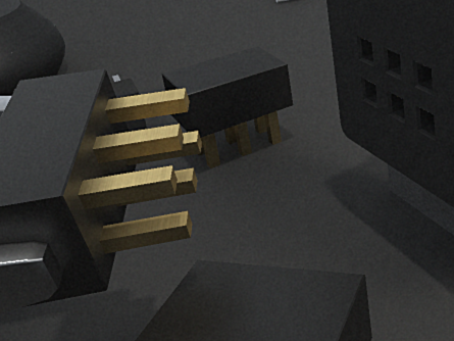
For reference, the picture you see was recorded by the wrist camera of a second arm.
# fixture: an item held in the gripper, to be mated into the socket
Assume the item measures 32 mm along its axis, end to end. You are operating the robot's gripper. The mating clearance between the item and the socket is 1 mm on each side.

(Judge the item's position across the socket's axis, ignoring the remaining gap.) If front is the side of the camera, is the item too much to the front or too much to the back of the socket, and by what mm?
Too much to the front, 0.8 mm.

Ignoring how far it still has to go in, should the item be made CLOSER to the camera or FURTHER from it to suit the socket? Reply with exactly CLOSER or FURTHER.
FURTHER

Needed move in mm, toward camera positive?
-0.8 mm

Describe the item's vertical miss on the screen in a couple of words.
Too far up

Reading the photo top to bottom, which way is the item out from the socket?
Toward the top

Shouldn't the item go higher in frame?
No

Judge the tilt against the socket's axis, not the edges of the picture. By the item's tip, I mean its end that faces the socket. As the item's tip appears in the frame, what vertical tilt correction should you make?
Tip tilted up

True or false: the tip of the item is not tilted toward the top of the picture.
True

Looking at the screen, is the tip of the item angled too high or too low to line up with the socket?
Too low

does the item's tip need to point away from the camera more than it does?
yes
